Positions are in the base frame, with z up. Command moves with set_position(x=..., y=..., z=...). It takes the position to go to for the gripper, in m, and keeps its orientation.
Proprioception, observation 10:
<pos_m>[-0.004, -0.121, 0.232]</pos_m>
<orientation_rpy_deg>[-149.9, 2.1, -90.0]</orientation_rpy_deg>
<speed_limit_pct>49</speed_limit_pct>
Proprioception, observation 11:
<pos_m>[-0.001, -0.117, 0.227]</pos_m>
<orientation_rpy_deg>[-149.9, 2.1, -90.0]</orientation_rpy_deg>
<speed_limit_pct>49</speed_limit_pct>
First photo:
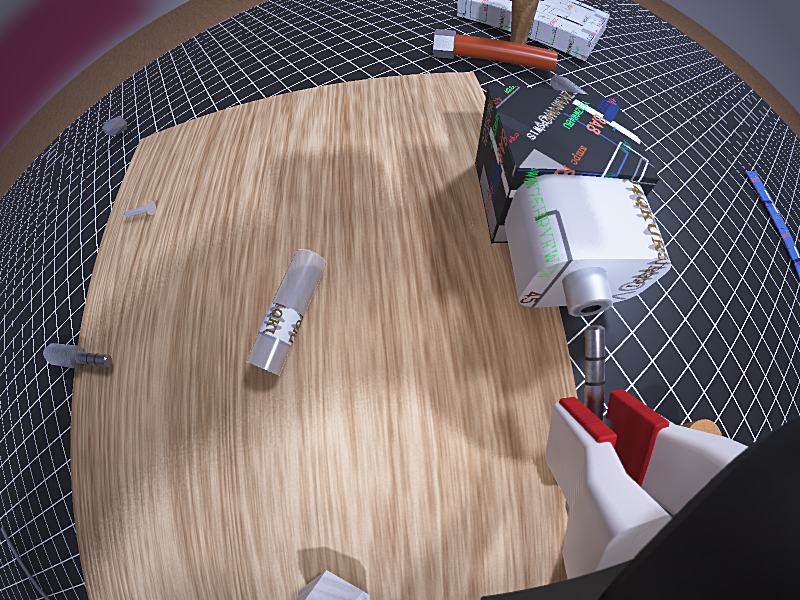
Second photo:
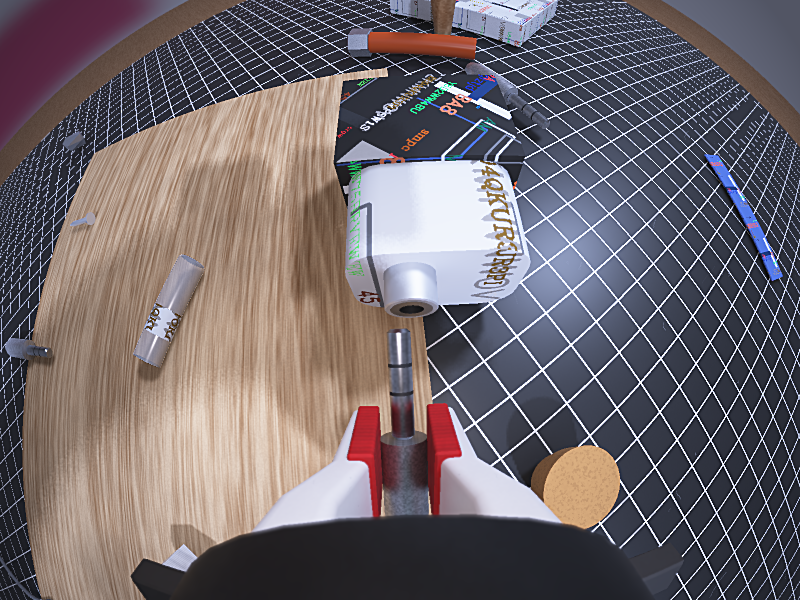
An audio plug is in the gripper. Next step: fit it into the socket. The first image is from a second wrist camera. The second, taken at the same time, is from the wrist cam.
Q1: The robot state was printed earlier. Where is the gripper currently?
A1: [-0.001, -0.117, 0.227]

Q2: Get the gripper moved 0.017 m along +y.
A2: set_position(x=-0.001, y=-0.100, z=0.227)
